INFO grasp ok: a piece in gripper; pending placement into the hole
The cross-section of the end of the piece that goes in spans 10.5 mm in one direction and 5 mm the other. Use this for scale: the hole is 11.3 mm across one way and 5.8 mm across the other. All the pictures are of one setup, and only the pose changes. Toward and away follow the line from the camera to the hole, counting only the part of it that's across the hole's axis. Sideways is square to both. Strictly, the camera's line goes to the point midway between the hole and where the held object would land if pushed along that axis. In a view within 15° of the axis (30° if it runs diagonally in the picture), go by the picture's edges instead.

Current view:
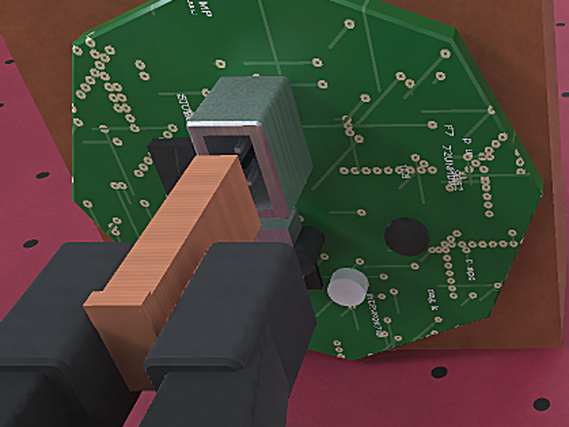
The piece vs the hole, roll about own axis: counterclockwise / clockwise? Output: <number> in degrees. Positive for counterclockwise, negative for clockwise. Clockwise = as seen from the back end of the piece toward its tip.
0
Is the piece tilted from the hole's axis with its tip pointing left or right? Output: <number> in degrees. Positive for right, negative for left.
0
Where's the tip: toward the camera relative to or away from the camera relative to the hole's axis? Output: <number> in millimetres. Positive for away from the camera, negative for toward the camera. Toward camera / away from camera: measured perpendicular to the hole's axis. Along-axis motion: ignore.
+0.1
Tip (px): (230, 190)
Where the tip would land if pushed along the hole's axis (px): (239, 174)

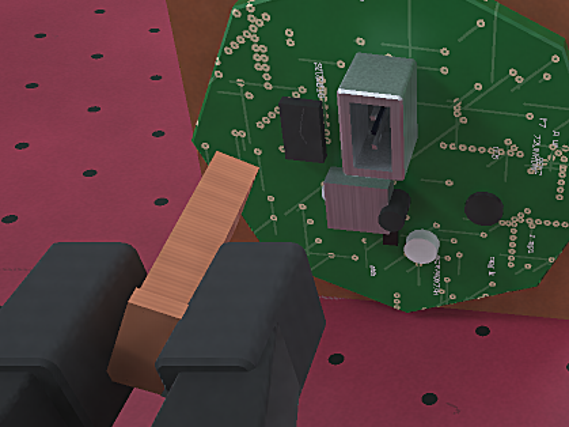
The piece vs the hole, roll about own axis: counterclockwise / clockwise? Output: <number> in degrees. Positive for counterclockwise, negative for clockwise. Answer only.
-23
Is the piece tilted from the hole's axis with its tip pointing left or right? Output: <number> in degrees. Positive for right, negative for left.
-3
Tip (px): (227, 189)
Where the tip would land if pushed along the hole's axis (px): (278, 103)

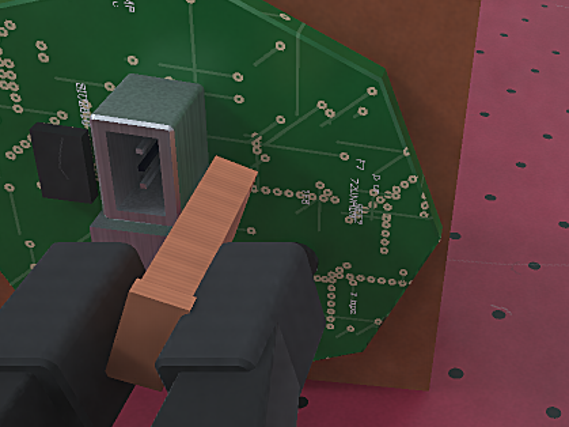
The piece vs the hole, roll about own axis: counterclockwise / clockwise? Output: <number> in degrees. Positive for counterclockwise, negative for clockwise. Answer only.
-17
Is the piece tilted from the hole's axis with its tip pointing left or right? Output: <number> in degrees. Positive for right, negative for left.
0
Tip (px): (226, 195)
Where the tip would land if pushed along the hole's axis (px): (228, 192)
